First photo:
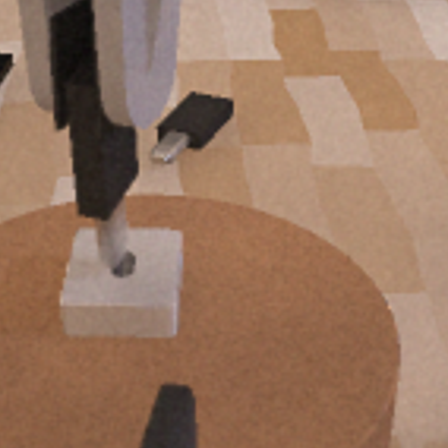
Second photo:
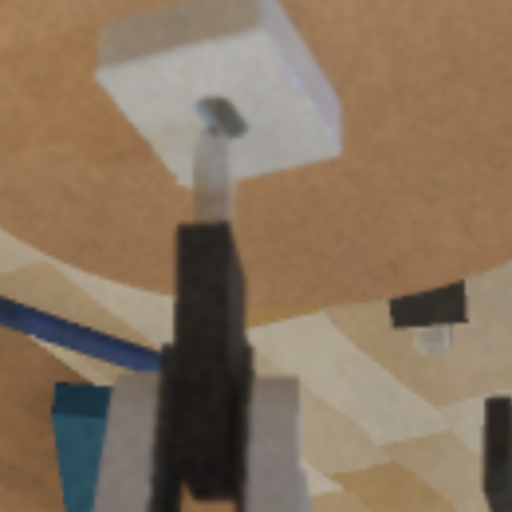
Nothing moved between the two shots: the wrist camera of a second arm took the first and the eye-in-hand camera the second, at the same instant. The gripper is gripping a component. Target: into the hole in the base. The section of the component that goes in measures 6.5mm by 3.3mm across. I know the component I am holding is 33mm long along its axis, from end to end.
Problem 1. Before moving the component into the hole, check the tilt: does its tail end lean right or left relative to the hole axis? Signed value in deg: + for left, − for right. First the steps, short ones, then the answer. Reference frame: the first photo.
Tip at (114, 260)
20 mm back along its center line: (105, 147)
If it were straight, that would be at (107, 141)
The difference has a component of 2.5 px left
At about 7.18 px/mm, that's 2.5 / 7.18 = 0.3 mm
Its tail end leans asin(0.3 / 20) = 1° that way, so its tip points right
So: +1

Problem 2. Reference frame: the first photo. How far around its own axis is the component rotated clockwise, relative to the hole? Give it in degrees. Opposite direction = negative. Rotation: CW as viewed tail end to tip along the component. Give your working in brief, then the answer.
Across its tip, its midline runs from (107, 258) to (121, 261)
Matched to the hole, that would run from (107, 260) to (121, 260)
So it's rolled about 17° clockwise
So: +17

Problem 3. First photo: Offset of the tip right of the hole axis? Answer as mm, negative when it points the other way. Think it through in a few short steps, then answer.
Tip at (114, 260), hole at (123, 263)
Gap along the axis ≈ 1.4 mm
Pushed straight in, it lands at (115, 267)
Its miss has a component of 8.4 px left
Scale that way ≈ 6.62 px/mm
Offset = 8.4 / 6.62 = 1.3 mm
So: -1.3

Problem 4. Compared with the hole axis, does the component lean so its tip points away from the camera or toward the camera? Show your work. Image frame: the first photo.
If it were straight, the component would be seen about 55° from end-on
It's seen about 51° from end-on
Its tail end leans 55 - 51 = 4° toward the camera, so its tip points away from the camera
So: Away

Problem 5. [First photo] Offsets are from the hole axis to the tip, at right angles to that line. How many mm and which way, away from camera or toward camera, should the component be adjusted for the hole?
0.9 mm away from the camera.

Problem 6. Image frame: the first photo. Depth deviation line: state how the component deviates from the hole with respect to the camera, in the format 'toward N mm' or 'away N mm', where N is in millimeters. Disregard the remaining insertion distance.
toward 0.9 mm
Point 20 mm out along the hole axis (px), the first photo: (116, 147)
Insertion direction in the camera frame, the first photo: [-0.06, 0.84, 0.54]
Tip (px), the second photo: (214, 138)
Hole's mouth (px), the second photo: (221, 117)
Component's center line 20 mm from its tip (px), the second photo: (212, 335)
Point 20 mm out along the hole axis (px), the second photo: (213, 305)
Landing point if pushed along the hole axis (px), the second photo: (215, 126)

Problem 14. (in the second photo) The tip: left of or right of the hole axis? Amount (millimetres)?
0.6 mm left
